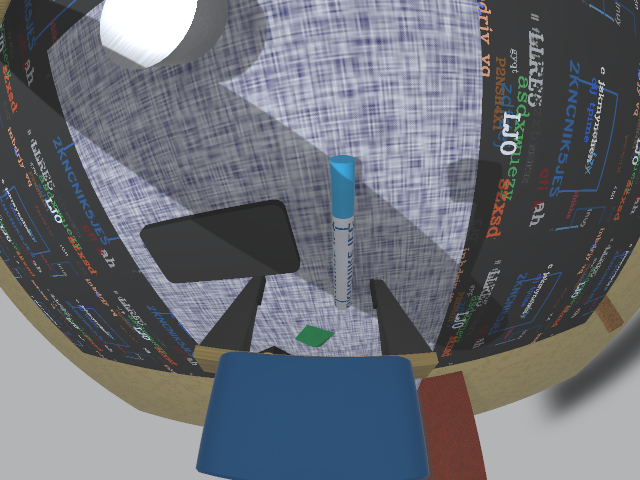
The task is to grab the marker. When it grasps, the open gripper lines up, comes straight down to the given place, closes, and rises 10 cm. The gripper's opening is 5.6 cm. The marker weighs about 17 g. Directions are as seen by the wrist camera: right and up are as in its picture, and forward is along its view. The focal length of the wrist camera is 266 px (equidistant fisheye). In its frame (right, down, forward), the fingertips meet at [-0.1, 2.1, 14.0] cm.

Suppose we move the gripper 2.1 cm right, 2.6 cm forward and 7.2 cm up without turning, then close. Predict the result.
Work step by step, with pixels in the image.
Open fingertips: [307, 160] and [392, 164]
Their height above the table: 0.4 cm
Way in: clear.
The fingers overlap it by 1.2 cm from their tips.
Width at the pads: 1.5 cm
Once gripped, the pads press on it head-on.
Weight: about 17 g
Center of mass: [343, 245], 6.7 cm horizontally from the middle of where it's gripped
The pads can hold that.
Answer: It's held firmly, and lifts cleanly.

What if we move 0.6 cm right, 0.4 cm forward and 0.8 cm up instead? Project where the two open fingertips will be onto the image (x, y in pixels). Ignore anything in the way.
[277, 262] and [378, 265]

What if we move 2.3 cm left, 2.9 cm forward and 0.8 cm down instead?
[241, 282] and [326, 286]

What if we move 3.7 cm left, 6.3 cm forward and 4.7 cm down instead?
[238, 322] and [306, 326]

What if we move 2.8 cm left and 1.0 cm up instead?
[217, 259] and [317, 263]

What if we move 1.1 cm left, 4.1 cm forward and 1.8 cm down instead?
[262, 295] and [342, 298]

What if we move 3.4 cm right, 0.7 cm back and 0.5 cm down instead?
[329, 291] and [432, 291]

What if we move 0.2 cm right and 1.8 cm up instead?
[270, 245] and [374, 248]
